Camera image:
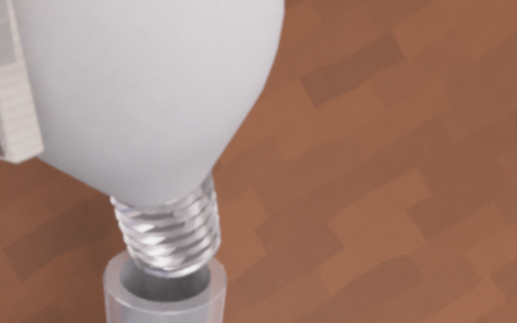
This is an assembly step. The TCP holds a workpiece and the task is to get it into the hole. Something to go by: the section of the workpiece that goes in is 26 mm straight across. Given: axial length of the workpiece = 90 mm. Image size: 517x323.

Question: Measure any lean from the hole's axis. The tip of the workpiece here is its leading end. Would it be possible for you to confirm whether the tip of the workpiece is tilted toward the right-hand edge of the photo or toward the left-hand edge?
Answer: It is tilted toward the right-hand edge.
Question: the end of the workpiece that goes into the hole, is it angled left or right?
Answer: right
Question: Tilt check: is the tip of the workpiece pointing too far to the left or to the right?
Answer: right
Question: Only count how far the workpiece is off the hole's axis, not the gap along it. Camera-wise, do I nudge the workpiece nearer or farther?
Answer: nearer
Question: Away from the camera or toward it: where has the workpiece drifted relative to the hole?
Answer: Away from it
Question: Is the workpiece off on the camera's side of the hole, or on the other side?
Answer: the other side
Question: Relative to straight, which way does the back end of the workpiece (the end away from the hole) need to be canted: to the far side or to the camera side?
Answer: Far side
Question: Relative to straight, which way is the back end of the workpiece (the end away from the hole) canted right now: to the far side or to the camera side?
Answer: Camera side
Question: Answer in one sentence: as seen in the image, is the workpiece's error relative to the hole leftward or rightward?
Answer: Its error is rightward.
